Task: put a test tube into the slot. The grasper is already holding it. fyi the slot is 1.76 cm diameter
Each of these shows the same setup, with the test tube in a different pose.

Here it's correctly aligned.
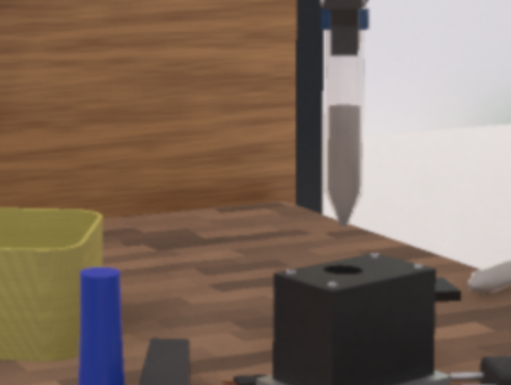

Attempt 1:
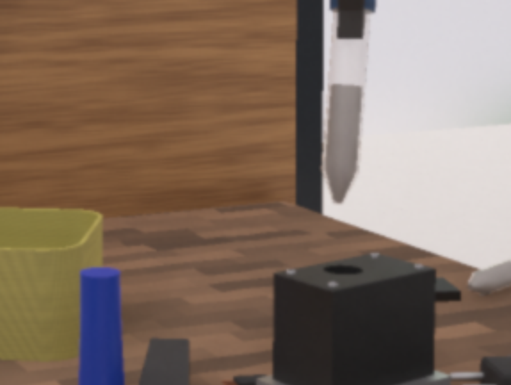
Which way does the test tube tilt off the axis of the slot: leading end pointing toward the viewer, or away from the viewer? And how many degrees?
toward, 12 deg

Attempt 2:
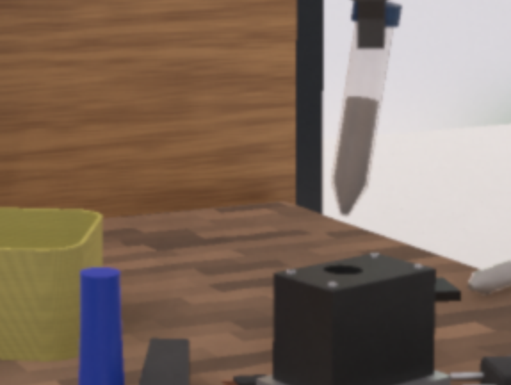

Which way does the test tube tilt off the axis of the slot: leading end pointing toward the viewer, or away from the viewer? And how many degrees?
away, 4 deg

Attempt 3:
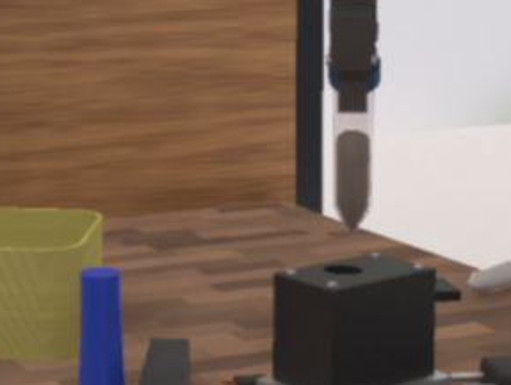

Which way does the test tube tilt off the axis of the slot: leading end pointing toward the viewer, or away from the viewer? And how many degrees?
away, 35 deg

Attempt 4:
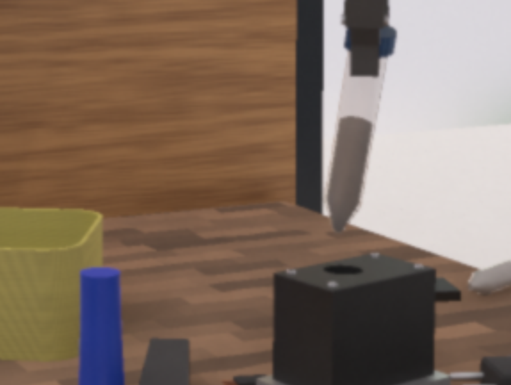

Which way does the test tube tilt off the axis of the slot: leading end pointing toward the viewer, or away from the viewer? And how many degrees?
away, 16 deg

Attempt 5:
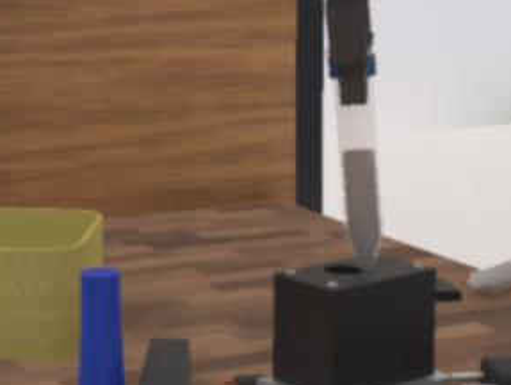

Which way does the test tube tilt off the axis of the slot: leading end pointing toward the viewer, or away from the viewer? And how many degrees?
away, 2 deg
